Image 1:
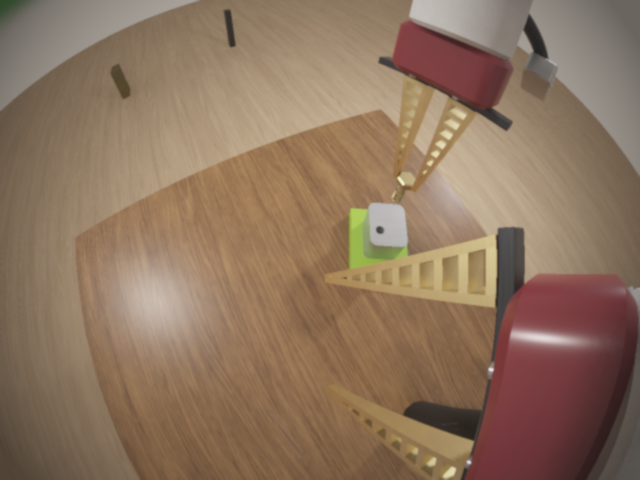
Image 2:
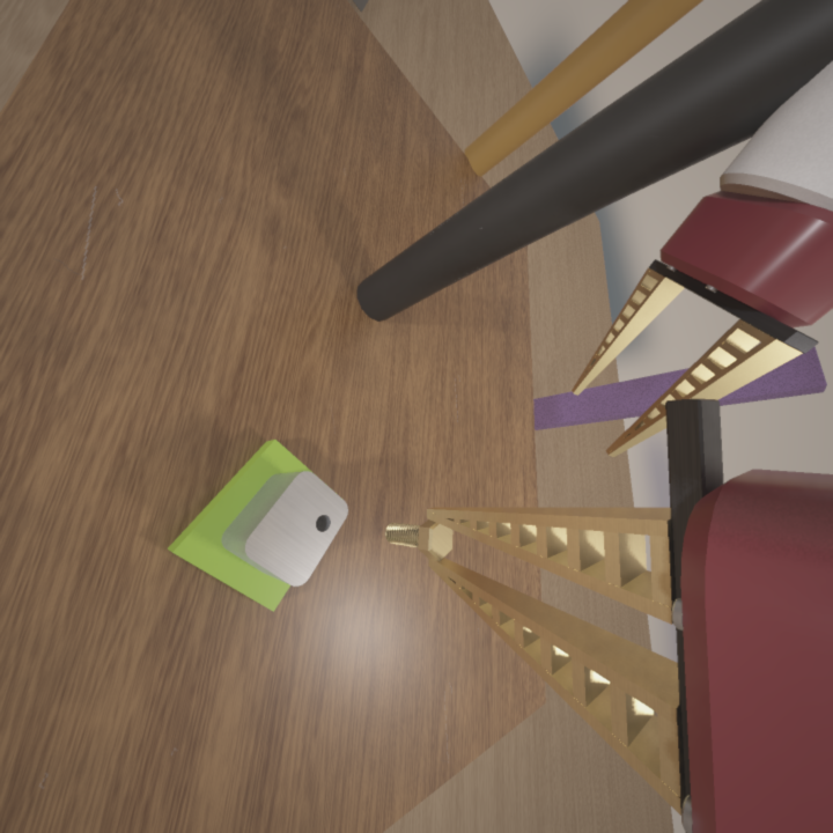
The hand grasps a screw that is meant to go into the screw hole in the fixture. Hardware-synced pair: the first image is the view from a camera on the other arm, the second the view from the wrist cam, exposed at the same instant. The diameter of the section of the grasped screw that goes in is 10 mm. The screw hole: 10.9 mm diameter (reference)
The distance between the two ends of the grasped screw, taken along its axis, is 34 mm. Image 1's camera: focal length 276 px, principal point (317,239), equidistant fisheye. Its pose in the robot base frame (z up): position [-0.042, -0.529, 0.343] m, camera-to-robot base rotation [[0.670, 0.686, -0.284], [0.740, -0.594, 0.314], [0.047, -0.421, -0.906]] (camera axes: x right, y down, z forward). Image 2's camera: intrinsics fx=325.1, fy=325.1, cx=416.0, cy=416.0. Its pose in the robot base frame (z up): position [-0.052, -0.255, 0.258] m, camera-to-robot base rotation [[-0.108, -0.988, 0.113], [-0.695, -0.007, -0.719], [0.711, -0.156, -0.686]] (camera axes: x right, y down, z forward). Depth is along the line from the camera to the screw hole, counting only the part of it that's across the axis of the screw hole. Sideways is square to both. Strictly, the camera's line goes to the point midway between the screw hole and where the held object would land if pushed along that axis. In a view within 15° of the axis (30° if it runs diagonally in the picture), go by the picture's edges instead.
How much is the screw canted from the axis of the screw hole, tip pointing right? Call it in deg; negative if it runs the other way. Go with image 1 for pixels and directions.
0

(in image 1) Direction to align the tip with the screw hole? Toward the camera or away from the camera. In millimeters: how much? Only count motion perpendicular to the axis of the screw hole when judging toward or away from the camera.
0.0 mm
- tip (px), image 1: (396,198)
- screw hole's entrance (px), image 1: (380,230)
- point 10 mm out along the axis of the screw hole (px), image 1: (382,226)
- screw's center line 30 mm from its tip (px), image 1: (406,180)
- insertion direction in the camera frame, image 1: [-0.05, 0.42, 0.91]
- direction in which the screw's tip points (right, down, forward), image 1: [-0.05, 0.42, 0.91]
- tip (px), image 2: (391,532)
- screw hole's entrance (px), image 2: (323,523)
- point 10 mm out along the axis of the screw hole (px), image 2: (331,524)
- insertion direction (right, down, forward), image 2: [-0.71, 0.16, 0.69]
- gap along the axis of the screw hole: 67.8 mm
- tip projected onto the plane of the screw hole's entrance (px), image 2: (323,523)
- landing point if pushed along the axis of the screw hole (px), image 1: (380,230)
